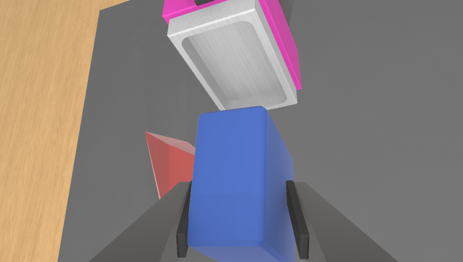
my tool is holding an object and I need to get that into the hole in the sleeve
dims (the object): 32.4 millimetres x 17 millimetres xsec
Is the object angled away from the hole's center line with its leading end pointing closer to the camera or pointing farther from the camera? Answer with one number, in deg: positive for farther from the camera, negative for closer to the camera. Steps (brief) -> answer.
If it were straight, the object would be seen about 57° from end-on
It's seen about 64° from end-on
Its rear end leans 64 - 57 = 7° farther from the camera, so its leading end points closer to the camera
Final answer: -7

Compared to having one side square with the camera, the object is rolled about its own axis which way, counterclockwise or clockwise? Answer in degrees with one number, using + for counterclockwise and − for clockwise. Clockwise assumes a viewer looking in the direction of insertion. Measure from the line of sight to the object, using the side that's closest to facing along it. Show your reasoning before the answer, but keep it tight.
Across its leading end, its midline runs from [223, 139] to [277, 134]
Square to the camera, that would run from [221, 135] to [278, 137]
So it's rolled about 18° counterclockwise
Final answer: 18

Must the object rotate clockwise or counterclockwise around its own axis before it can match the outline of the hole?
Counterclockwise

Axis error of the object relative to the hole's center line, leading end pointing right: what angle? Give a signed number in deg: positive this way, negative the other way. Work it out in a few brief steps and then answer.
Leading end at [249, 136]
30 mm back along its center line: [246, 254]
If it were straight, that would be at [250, 250]
The difference has a component of 4.6 px left
At about 4.43 px/mm, that's 4.6 / 4.43 = 1.0 mm
Its rear end leans asin(1.0 / 30) = 2° that way, so its leading end points right
Final answer: 2

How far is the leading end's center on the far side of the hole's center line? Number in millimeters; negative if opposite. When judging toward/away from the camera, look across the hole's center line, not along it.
7.1

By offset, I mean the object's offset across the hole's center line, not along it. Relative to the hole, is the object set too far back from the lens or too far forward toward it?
Too far back from the lens, 7.1 mm.

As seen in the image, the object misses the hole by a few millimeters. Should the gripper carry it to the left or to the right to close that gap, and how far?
To the left, 3.2 mm

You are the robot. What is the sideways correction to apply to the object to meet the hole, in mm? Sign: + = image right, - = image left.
-3.2 mm

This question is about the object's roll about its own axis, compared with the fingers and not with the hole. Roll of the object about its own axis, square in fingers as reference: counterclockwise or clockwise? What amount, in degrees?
Counterclockwise, 18 degrees
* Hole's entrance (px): [238, 73]
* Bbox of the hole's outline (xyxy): [177, 17, 289, 115]
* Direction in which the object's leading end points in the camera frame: [0.07, -0.87, 0.49]
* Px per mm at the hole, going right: 3.6
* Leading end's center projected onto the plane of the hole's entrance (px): [249, 89]
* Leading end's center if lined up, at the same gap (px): [237, 121]
